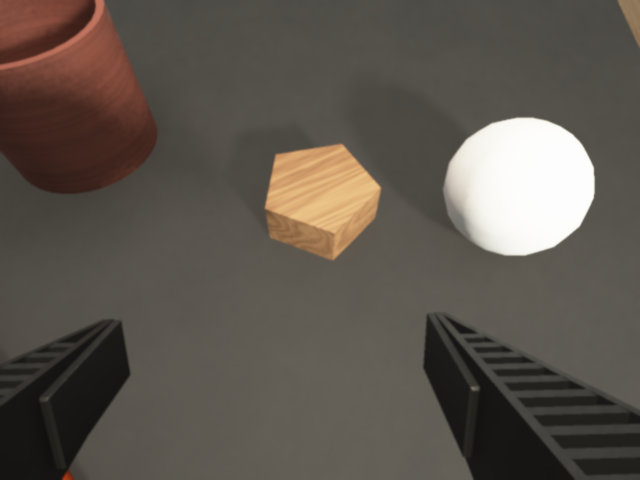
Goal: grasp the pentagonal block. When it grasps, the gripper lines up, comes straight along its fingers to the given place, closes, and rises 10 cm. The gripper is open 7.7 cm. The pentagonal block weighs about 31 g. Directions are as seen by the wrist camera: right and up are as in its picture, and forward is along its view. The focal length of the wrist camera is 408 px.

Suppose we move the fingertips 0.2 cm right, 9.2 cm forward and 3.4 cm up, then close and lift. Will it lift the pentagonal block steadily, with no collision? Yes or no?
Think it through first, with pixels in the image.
Open fingertips: (221, 226) and (380, 223)
Their height above the table: 1.5 cm
Way in: clear.
The fingers overlap it by 1.5 cm from their tips.
They meet a corner or a slope.
That's too steep for friction to hold.
Answer: No

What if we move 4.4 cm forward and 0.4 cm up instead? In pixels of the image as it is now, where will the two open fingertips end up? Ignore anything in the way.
(184, 305) and (393, 301)

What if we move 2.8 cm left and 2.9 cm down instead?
(18, 458) and (317, 450)

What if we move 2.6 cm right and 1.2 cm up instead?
(228, 302) and (524, 296)

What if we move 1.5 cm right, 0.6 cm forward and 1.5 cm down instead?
(193, 397) and (475, 390)

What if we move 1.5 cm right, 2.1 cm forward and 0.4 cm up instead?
(208, 317) and (456, 311)

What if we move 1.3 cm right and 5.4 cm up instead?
(179, 139) and (476, 135)

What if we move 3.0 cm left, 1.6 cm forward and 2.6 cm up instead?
(50, 244) and (310, 239)

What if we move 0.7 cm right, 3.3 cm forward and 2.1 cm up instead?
(194, 258) and (420, 254)
